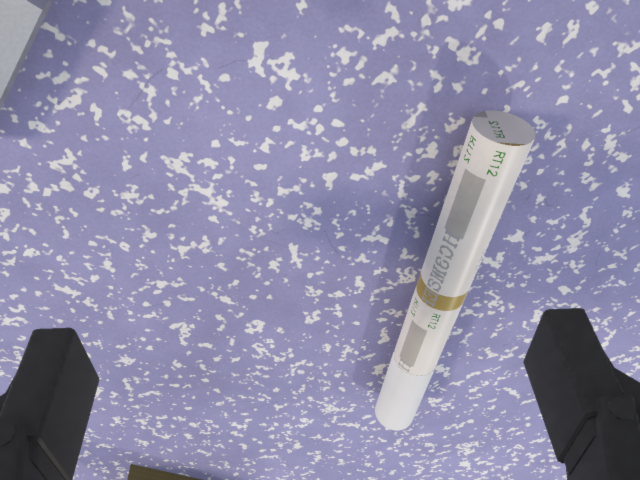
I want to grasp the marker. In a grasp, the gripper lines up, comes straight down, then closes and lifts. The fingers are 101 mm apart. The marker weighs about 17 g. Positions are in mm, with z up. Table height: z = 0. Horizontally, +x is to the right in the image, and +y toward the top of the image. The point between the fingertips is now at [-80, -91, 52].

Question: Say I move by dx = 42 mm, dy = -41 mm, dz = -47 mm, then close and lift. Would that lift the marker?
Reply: Yes

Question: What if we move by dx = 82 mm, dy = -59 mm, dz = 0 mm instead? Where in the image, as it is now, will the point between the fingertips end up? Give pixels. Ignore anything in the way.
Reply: [586, 451]

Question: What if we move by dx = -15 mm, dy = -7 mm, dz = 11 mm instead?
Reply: [244, 406]
